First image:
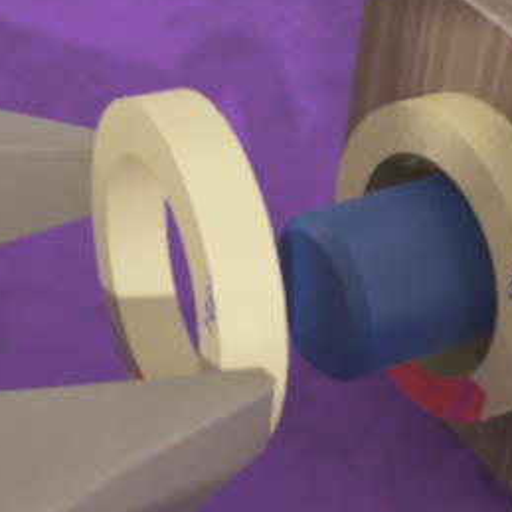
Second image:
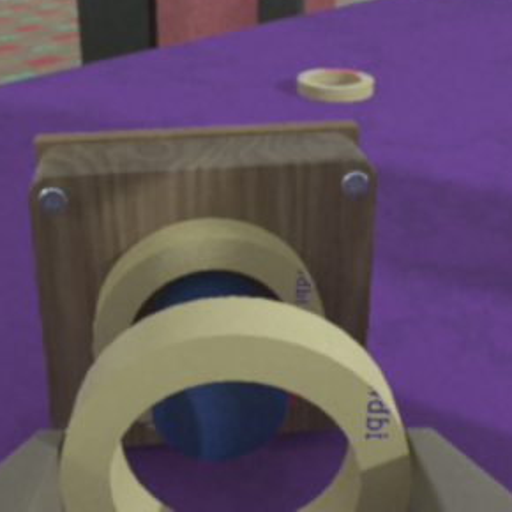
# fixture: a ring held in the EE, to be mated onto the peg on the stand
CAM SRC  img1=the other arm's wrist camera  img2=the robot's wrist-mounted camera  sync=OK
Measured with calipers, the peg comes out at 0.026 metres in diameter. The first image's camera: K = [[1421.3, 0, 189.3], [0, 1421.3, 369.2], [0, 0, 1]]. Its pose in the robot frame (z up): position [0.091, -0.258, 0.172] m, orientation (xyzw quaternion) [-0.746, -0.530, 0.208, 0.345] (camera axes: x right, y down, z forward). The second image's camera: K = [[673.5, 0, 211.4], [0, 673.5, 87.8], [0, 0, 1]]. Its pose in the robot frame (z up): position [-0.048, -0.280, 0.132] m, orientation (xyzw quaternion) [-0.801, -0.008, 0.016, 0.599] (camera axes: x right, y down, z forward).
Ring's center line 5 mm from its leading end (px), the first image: [177, 279]
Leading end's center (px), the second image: [234, 436]
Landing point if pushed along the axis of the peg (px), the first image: [320, 240]
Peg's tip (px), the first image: [310, 301]
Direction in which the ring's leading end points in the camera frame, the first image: [0.93, -0.21, 0.30]
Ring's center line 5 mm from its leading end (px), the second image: [234, 462]
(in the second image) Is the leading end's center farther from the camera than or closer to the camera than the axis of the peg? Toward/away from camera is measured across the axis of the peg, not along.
Closer
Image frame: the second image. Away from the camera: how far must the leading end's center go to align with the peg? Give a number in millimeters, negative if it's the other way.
+11
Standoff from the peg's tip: 18 mm
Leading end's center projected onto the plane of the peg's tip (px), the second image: [221, 360]
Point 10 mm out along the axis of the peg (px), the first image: [251, 320]
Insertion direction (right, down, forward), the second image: [-0.09, -0.28, 0.96]
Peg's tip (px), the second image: [221, 413]
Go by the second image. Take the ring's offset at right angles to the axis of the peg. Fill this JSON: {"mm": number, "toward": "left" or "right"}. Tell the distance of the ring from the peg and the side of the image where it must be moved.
{"mm": 2, "toward": "left"}
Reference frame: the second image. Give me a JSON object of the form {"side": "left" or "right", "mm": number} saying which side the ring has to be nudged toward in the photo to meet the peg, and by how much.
{"side": "left", "mm": 2}
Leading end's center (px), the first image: [211, 272]
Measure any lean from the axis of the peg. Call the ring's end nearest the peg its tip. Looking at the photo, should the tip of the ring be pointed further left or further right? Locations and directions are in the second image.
It should be pointed further left.
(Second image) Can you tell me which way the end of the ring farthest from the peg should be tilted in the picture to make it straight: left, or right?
Right
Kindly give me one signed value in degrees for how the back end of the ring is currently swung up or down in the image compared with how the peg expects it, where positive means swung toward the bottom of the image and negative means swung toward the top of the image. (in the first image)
-5°
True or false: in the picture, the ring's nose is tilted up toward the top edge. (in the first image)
False
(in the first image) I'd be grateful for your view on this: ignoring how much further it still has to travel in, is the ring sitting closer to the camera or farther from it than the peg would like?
closer
